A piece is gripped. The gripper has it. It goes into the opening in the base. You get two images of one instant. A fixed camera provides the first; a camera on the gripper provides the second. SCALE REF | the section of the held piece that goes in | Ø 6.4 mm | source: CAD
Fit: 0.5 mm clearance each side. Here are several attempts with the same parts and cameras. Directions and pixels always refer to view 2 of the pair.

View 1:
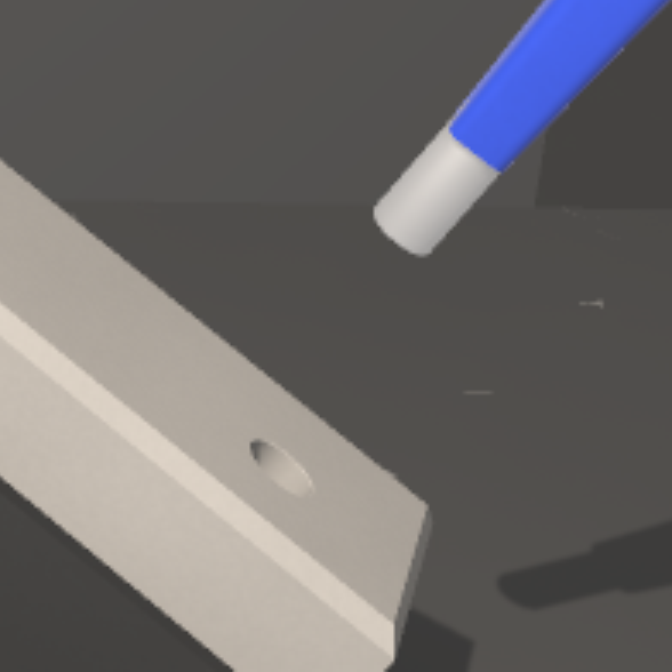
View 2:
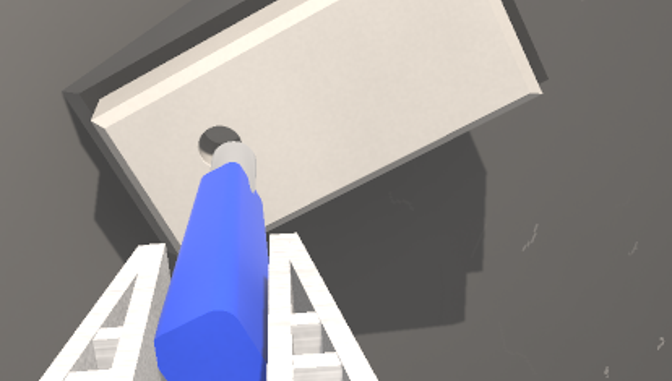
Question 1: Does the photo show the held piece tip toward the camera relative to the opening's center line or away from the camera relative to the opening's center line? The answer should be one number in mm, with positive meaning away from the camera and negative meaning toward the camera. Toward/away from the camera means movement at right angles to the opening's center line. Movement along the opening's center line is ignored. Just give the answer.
-8.7
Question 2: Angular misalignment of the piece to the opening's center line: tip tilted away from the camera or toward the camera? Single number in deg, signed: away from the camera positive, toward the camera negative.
0.0
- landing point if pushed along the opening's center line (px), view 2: [239, 99]

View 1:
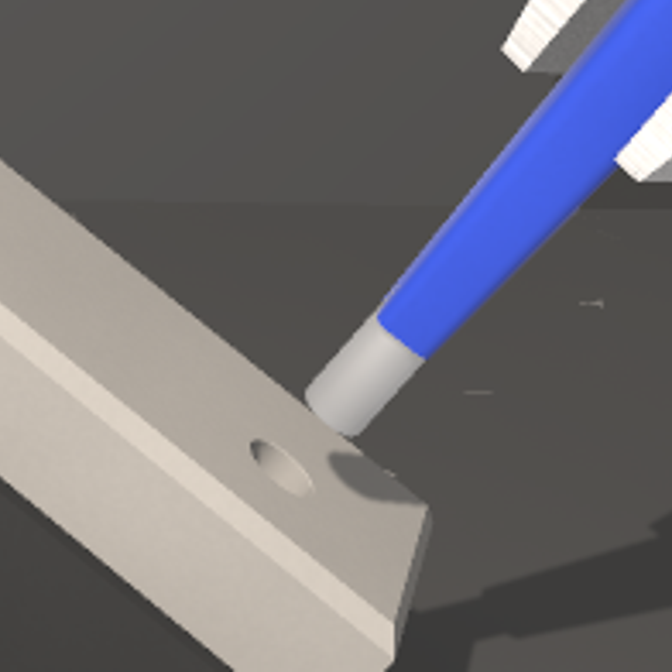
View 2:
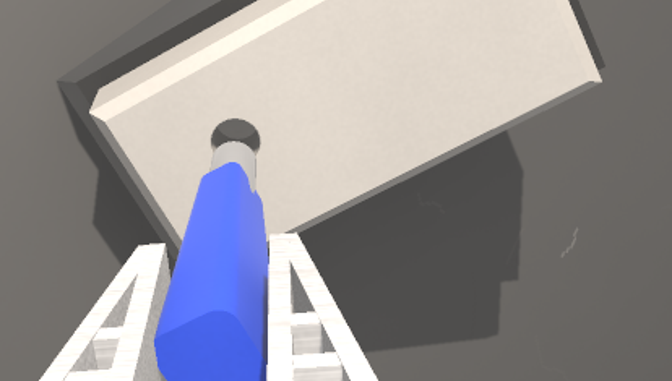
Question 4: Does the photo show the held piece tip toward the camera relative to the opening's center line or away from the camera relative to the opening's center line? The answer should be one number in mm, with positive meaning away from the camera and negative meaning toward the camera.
0.0
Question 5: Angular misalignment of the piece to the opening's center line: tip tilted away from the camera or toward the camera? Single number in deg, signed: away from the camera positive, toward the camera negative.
0.0
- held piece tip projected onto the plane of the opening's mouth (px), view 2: [235, 142]

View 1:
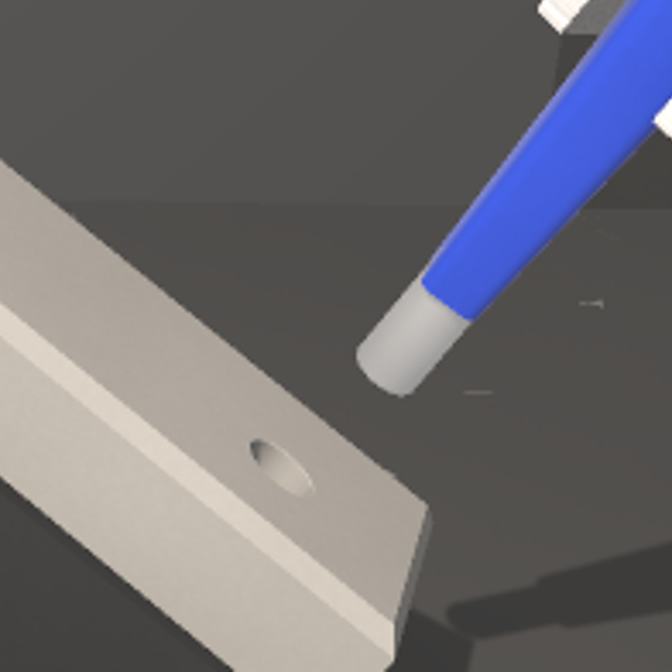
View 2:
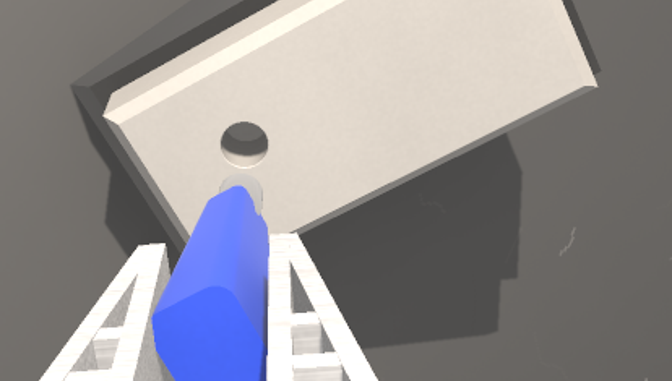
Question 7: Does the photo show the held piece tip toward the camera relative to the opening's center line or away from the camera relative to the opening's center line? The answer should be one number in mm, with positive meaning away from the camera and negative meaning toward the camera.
2.4
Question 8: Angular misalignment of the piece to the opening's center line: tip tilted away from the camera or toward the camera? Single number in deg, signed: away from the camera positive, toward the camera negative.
7.0
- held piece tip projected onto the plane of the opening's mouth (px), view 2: [243, 159]

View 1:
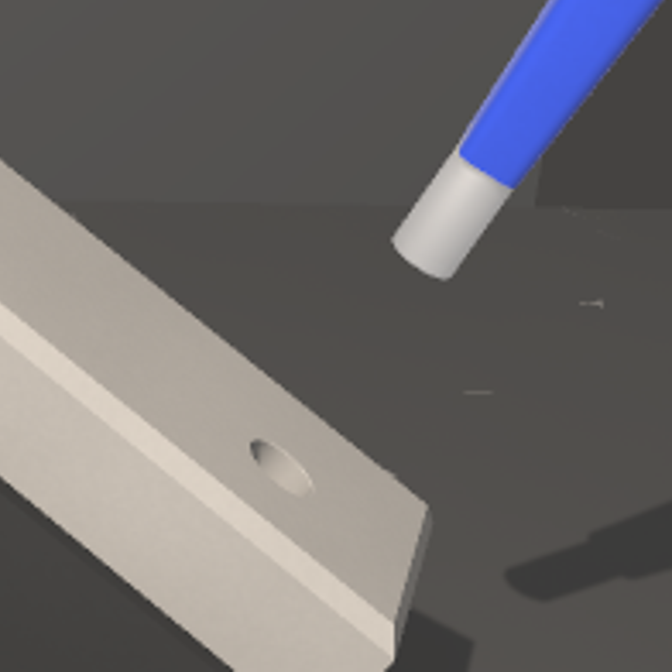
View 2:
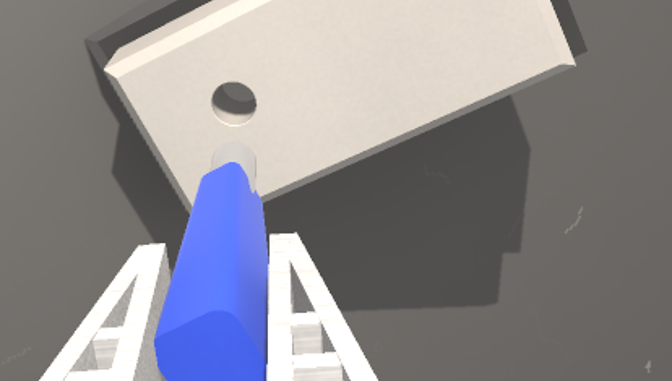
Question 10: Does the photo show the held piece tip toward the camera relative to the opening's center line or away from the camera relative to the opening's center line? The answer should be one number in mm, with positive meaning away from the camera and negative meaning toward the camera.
-1.6
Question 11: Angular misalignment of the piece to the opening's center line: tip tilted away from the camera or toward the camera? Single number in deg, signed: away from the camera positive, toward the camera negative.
3.1
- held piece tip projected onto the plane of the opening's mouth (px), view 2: [253, 101]

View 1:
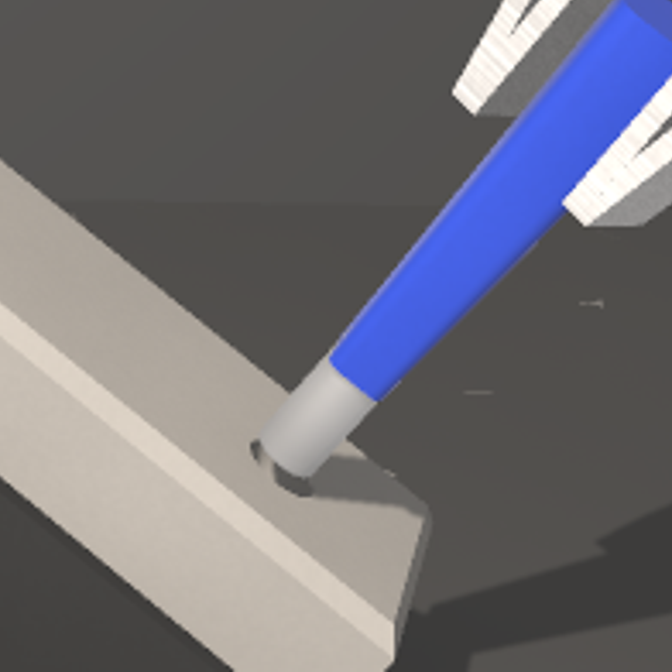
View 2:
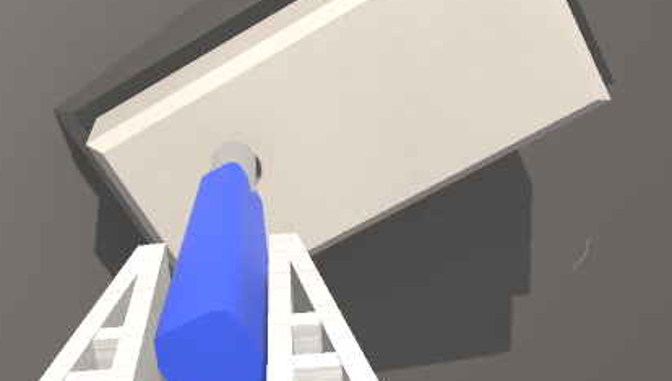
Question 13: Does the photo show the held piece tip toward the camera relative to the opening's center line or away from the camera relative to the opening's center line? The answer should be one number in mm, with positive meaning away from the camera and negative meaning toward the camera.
-2.4
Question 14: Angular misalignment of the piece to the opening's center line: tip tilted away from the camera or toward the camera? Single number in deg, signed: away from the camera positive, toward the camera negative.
0.2
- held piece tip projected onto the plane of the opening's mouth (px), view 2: [234, 156]

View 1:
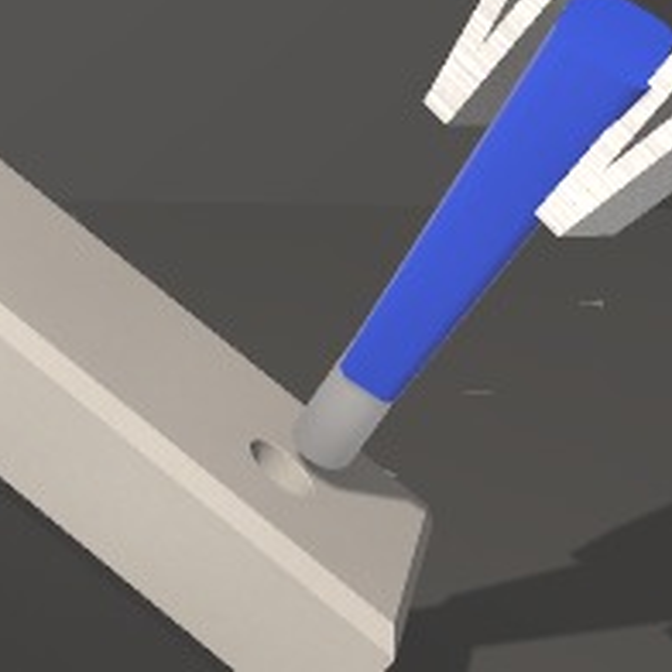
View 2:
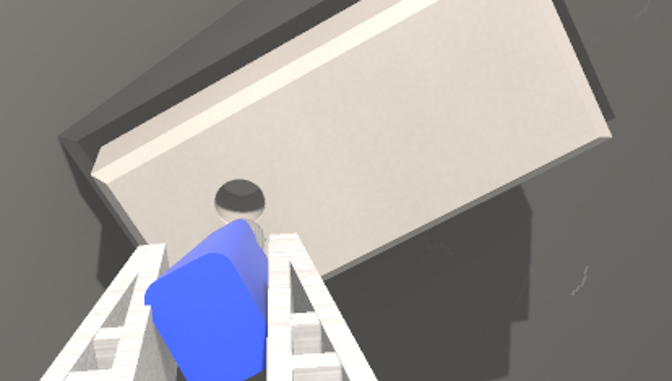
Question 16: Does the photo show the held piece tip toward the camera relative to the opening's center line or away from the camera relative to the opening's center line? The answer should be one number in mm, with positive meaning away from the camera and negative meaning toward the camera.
4.5
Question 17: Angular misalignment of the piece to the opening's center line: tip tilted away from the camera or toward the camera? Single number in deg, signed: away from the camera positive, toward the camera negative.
16.7
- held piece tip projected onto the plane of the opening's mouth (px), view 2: [243, 231]
